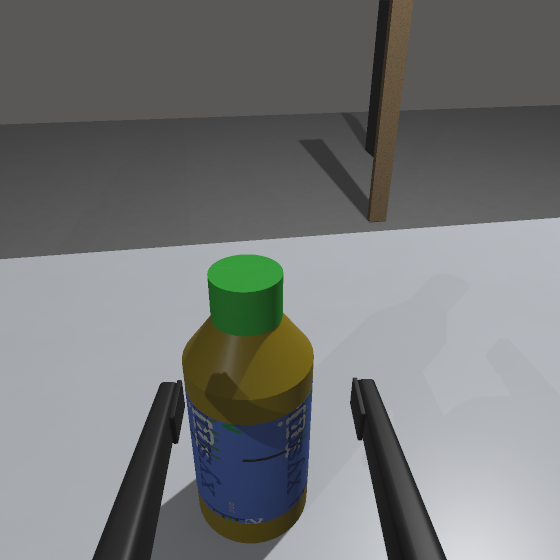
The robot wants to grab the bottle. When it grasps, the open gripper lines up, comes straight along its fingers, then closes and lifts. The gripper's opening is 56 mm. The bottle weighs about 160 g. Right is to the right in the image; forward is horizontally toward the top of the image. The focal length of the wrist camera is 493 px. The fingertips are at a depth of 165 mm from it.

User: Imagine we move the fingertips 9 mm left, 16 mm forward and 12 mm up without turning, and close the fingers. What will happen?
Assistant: The fingers miss it, and close on air.

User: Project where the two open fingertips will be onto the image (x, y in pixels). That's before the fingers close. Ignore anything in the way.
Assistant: [161, 334] and [322, 332]

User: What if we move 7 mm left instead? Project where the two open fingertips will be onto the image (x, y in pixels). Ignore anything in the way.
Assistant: [162, 392] and [330, 390]

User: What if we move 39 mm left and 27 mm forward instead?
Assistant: [93, 341] and [241, 340]

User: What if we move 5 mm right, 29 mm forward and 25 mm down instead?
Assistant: [213, 387] and [350, 385]

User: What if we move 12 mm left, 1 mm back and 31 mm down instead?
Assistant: [159, 457] and [312, 454]

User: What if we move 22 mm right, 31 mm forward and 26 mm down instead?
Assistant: [254, 386] and [388, 383]

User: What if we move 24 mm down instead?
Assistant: [190, 442] and [345, 439]

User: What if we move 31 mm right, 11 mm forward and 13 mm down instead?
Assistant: [277, 398] and [428, 396]
